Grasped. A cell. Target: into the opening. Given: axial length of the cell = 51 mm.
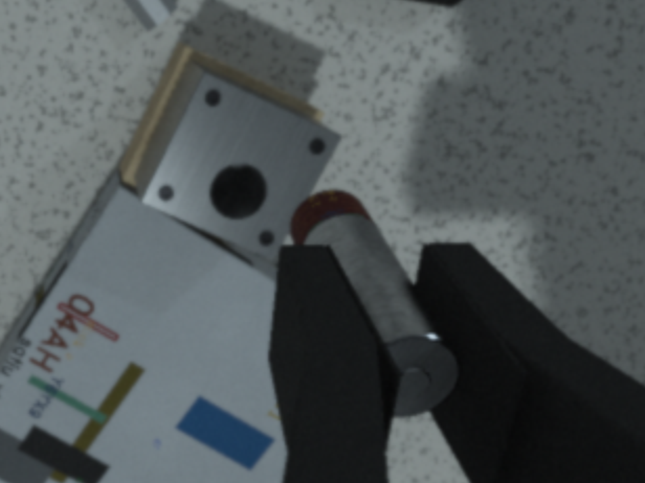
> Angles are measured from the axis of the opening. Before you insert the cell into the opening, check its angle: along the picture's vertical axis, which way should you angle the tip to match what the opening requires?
Down
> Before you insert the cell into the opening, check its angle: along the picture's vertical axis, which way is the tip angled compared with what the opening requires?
Up
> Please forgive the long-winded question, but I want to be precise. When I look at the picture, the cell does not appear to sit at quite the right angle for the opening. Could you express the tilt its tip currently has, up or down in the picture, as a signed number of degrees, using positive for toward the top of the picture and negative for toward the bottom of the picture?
+10°
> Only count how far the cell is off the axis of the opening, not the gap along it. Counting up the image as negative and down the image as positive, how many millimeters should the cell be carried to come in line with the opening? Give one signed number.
+15.9 mm
